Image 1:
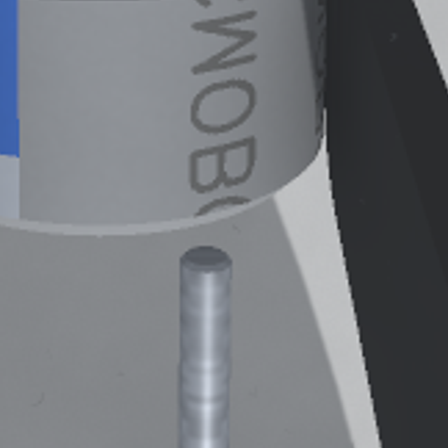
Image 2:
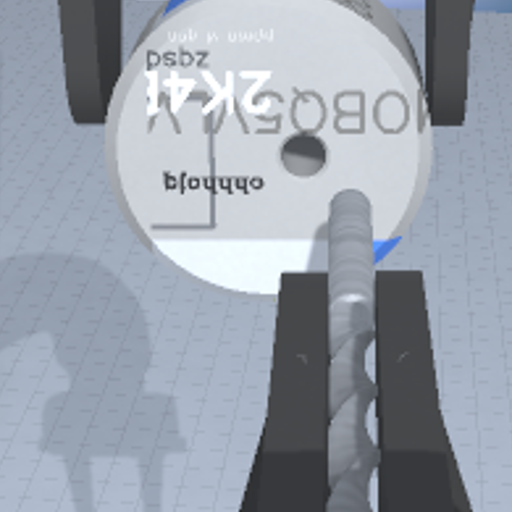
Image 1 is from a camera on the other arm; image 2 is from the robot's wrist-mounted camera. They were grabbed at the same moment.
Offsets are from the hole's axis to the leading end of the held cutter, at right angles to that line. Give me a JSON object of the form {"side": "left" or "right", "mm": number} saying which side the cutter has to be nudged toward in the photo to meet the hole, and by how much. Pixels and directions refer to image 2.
{"side": "left", "mm": 5.4}
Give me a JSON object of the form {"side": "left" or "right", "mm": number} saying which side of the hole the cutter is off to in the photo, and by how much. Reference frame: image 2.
{"side": "right", "mm": 5.4}
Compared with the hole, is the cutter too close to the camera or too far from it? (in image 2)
Too far
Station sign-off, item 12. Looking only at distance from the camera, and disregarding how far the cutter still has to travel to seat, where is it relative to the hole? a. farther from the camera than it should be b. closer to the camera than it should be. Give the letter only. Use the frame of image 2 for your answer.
a
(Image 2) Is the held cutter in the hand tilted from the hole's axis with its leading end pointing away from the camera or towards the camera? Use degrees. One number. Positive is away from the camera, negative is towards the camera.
0
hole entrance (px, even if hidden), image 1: [147, 140]
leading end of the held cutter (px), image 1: [205, 255]
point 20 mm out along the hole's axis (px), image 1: [145, 352]
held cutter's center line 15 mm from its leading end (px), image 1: [204, 410]
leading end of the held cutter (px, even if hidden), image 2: [350, 207]
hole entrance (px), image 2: [303, 157]
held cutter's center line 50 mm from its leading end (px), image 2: [353, 411]
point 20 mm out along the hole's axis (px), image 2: [299, 215]
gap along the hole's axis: 1.18 cm
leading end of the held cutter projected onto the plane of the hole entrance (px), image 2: [349, 173]
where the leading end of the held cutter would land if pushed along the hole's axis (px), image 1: [207, 130]
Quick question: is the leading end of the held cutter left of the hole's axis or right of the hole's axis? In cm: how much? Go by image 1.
right, 0.52 cm
